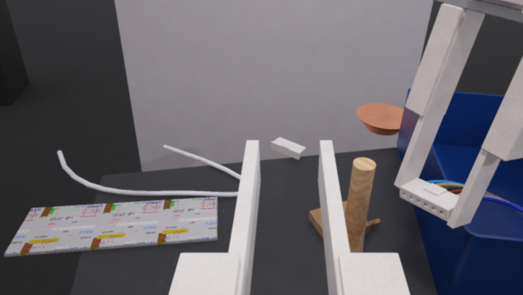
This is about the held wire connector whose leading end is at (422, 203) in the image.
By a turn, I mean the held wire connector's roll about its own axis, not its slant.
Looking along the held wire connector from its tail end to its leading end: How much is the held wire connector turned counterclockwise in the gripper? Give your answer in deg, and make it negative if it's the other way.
-13
